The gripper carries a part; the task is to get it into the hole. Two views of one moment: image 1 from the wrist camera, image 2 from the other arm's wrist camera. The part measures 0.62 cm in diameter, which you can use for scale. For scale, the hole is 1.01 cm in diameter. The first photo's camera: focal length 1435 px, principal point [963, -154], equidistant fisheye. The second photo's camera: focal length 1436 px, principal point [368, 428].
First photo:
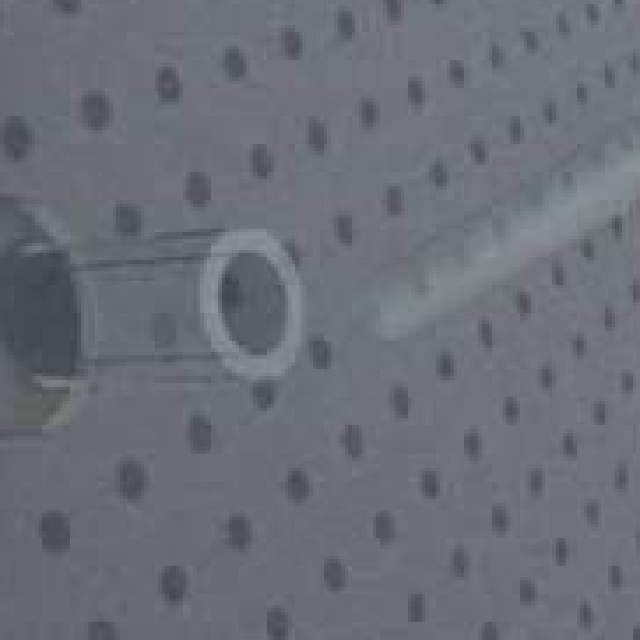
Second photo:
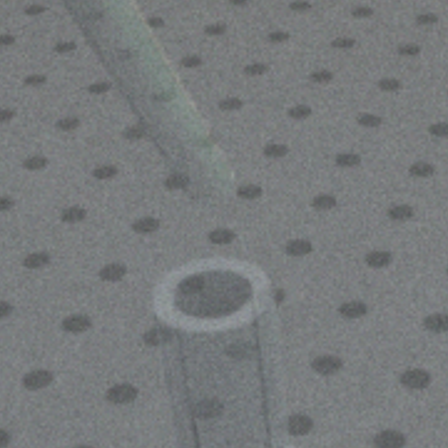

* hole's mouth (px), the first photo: [254, 303]
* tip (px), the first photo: [377, 309]
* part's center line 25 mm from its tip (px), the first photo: [599, 178]
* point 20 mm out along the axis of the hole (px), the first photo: [422, 289]
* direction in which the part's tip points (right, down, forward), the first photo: [-0.85, 0.52, 0.01]
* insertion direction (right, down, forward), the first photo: [-0.96, 0.21, 0.19]
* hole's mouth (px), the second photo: [212, 293]
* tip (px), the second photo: [209, 185]
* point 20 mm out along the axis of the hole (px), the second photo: [192, 154]
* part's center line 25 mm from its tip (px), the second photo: [115, 29]
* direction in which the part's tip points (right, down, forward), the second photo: [0.30, 0.50, 0.81]
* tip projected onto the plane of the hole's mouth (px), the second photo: [223, 289]
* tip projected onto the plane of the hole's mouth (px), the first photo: [251, 318]

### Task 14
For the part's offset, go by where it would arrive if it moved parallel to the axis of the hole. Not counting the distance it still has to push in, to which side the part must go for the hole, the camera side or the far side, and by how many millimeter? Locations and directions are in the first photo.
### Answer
To the far side, 1 mm.

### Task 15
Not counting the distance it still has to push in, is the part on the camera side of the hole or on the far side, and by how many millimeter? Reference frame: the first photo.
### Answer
On the camera side, 1 mm.

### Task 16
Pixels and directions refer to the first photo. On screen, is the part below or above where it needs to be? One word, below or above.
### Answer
below

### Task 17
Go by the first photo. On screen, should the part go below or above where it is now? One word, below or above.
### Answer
above

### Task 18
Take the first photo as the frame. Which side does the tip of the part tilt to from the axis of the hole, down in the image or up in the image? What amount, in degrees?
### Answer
down, 21.1°

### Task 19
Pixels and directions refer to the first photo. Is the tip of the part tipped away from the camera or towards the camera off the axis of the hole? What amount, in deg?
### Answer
towards, 4.4°

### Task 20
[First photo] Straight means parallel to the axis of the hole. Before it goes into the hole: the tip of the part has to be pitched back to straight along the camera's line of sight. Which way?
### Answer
Away from the lens
